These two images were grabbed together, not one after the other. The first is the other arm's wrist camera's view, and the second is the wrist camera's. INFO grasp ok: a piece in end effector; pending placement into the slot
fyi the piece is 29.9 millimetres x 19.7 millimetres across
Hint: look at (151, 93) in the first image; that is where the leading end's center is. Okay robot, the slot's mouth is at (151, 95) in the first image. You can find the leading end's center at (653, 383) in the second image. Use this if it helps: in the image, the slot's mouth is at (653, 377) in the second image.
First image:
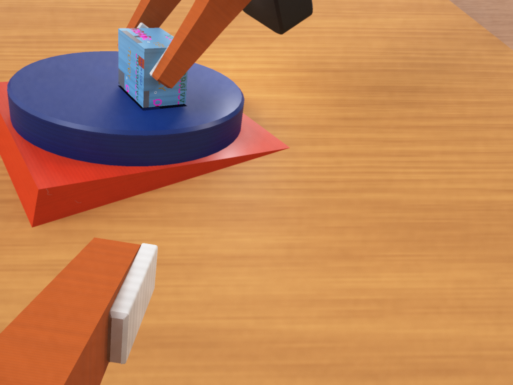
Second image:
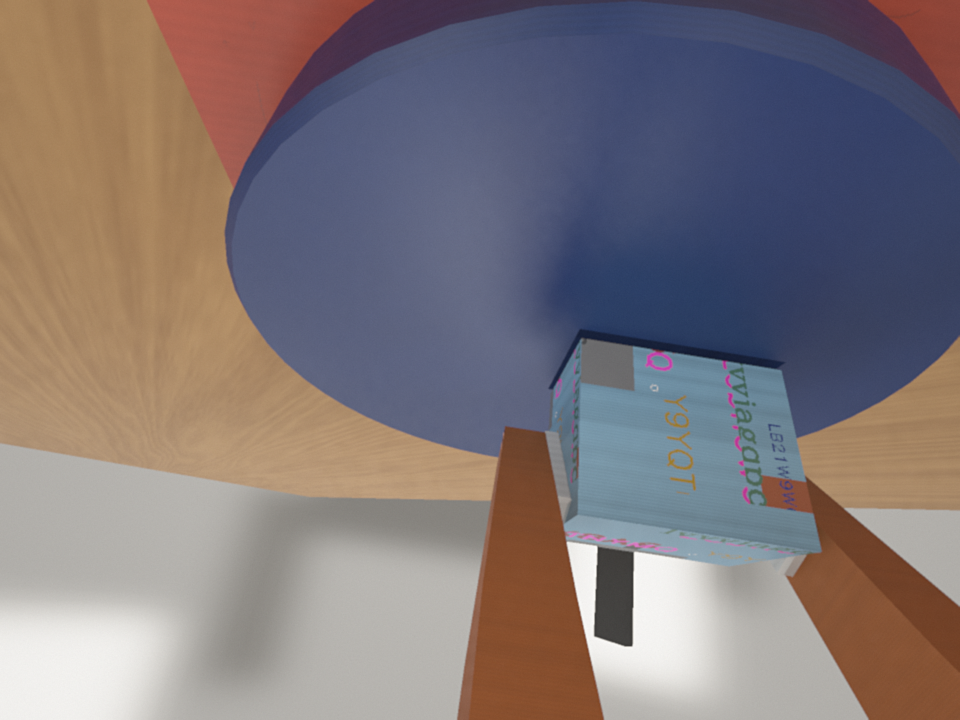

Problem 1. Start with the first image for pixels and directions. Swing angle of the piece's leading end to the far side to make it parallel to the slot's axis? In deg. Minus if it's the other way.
0
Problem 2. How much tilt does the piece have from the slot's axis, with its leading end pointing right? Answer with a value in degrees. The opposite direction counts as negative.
0
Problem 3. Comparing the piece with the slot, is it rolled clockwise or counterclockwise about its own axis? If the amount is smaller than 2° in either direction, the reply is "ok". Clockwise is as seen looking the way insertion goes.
ok
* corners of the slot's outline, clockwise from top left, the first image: (117, 85), (159, 82), (187, 106), (143, 110)
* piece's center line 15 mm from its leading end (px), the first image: (152, 60)
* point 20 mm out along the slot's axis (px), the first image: (153, 51)
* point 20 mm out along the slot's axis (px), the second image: (661, 499)
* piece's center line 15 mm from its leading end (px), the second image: (659, 472)
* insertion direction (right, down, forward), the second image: [0.13, -0.86, 0.49]
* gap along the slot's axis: 1 mm
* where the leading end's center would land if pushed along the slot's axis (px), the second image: (653, 377)
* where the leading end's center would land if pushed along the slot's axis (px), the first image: (151, 95)
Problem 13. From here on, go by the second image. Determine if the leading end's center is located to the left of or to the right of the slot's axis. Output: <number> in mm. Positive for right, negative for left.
0
